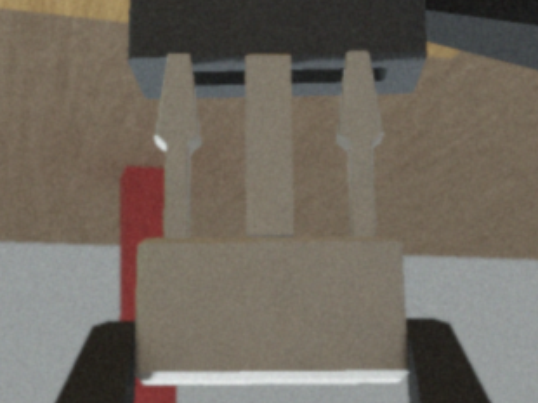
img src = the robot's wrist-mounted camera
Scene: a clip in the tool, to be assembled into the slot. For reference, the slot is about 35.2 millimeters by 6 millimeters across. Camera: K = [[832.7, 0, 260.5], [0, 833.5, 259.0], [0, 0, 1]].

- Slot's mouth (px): (277, 77)
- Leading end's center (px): (268, 59)
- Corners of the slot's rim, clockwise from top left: (167, 72), (388, 67), (384, 81), (172, 86)
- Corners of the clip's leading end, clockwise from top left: (166, 53), (369, 51), (366, 65), (170, 67)
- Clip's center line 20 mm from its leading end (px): (269, 183)
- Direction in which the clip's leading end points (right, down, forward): [-0.01, -0.97, 0.23]
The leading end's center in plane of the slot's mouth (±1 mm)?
Yes
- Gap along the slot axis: 0.3 mm
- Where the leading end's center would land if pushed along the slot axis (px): (268, 58)
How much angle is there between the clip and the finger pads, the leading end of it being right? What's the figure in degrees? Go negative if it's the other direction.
0
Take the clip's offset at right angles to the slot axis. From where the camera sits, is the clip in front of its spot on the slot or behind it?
in front
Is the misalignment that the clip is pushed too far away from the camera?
No
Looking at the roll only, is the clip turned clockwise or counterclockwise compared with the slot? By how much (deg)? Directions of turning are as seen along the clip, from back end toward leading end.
Clockwise, 1 degree
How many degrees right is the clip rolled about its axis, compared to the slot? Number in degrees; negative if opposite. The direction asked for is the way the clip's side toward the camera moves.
1
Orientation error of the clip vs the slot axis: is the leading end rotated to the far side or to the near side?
Far side
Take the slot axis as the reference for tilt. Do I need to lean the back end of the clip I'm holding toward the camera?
No.
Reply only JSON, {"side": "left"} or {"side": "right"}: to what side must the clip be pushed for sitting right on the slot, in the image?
{"side": "right"}
